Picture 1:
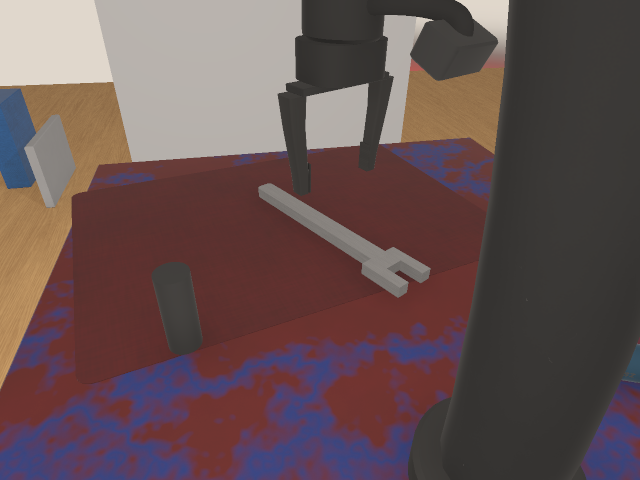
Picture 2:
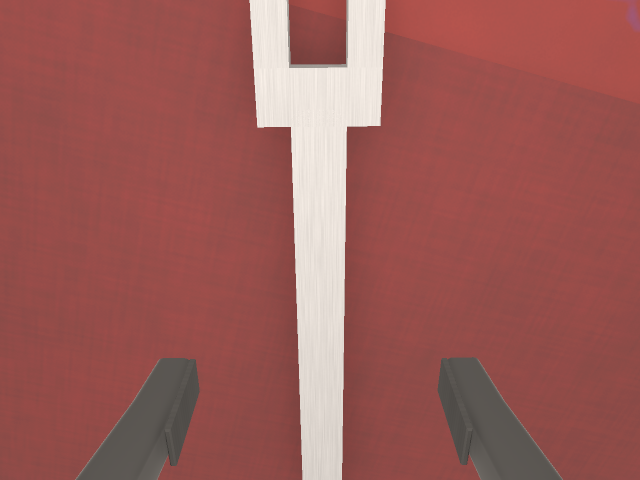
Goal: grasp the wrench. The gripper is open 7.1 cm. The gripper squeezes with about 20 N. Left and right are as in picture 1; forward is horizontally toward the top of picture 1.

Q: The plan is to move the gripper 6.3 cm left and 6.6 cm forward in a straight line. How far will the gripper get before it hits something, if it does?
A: All the way
